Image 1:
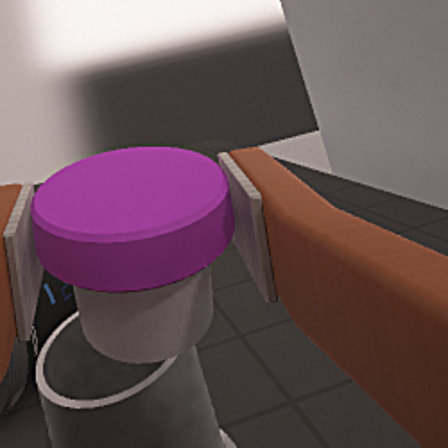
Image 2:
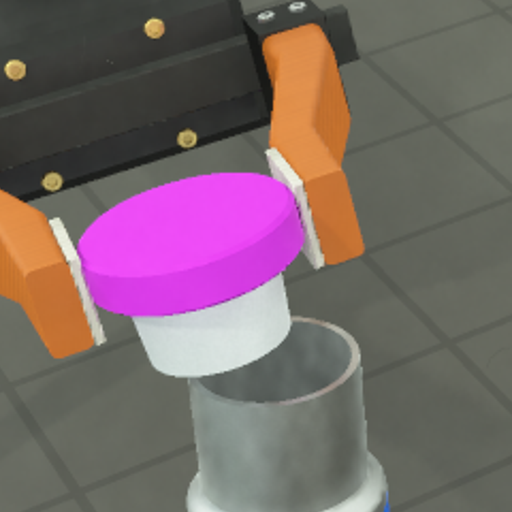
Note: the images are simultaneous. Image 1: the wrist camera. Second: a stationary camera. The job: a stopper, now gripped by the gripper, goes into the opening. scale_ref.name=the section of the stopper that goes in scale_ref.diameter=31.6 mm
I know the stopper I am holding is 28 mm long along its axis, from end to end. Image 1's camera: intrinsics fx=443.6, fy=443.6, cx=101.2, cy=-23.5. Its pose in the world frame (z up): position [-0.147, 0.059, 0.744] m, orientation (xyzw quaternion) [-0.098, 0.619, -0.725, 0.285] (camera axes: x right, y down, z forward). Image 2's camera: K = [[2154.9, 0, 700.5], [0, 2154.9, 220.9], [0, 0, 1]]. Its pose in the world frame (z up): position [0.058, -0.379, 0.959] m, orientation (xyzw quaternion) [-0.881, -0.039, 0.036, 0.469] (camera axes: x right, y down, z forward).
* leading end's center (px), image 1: [146, 307]
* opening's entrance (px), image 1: [111, 339]
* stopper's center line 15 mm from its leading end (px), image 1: [136, 240]
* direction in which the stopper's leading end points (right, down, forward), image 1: [0.15, 0.99, -0.04]
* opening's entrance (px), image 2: [273, 360]
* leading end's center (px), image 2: [220, 339]
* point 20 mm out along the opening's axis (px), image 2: [265, 277]
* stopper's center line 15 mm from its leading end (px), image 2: [201, 276]
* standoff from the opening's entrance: 5.9 mm
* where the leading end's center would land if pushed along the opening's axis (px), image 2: [223, 363]
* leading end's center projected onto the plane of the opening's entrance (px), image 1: [154, 335]
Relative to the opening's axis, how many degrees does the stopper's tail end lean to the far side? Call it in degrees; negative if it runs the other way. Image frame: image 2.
4
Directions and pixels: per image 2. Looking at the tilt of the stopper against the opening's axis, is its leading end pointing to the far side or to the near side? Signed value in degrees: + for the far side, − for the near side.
-4
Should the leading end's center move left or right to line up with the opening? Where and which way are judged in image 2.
right
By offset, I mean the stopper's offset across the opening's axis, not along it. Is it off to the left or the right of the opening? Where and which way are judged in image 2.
left
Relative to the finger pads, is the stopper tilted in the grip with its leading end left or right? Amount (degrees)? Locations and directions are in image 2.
0°
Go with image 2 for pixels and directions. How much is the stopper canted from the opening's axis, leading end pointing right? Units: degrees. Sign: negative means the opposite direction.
9
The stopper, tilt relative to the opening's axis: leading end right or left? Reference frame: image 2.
right
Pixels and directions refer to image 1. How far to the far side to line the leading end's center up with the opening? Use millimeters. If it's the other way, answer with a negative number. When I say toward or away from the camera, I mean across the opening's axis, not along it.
4.3
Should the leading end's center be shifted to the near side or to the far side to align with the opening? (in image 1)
far side
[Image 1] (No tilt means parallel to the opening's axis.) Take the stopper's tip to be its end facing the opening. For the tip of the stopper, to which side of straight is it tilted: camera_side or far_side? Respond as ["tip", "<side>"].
["tip", "far_side"]
